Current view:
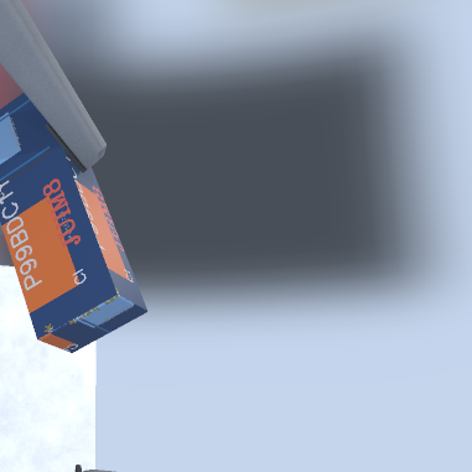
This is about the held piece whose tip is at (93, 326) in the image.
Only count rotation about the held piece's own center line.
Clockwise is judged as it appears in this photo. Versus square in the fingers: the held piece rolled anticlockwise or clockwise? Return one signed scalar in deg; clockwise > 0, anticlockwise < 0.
9
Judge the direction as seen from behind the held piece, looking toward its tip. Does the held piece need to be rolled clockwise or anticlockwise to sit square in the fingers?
Clockwise
